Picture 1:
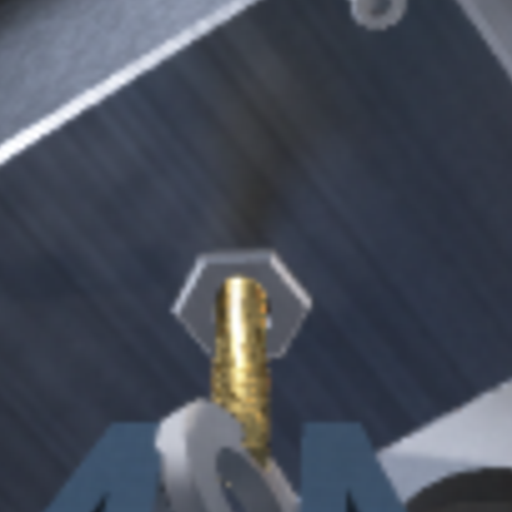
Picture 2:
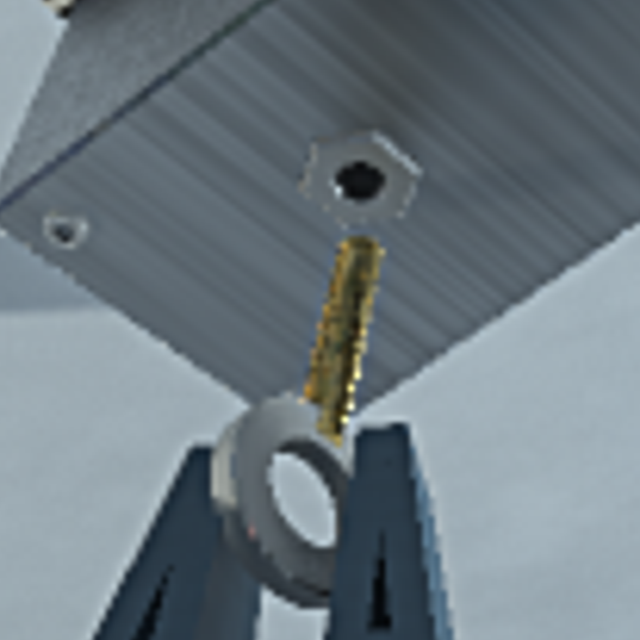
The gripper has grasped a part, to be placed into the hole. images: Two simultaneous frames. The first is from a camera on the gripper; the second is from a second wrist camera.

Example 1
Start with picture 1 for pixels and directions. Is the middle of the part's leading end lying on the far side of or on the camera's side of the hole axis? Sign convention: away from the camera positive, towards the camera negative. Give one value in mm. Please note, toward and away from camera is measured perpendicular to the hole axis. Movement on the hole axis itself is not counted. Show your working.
Picture 1: leading end at (241, 297), hole at (242, 310)
Picture 2: leading end at (360, 251), hole at (360, 183)
Let g be the gap along the axis, d the offset away from picture 1's camera, and s the offset to the right in picture 1
s ≈ -0.2 mm
In picture 1 it looks -1.0 mm out along the axis: 0.53 g + 0.85 d = -1.0
In picture 2 it looks 5.9 mm out along the axis: 0.64 g - 0.75 d + 0.18 s = 5.9
Solving: g = 4.6 mm, d = -4.0 mm
Answer: -4.0
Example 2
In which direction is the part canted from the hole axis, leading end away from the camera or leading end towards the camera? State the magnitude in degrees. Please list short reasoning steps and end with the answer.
If it were straight, the part would be seen about 31° from end-on
It's seen about 31° from end-on
Its rear end leans 31 - 31 = 0°
Answer: 0°
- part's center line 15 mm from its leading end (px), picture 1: (240, 404)
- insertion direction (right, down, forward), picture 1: [0.00, -0.55, 0.83]
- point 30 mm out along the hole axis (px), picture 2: (314, 433)
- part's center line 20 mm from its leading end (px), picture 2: (322, 419)
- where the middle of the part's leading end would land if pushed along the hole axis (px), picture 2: (366, 217)
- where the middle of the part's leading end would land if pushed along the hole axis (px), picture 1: (243, 267)
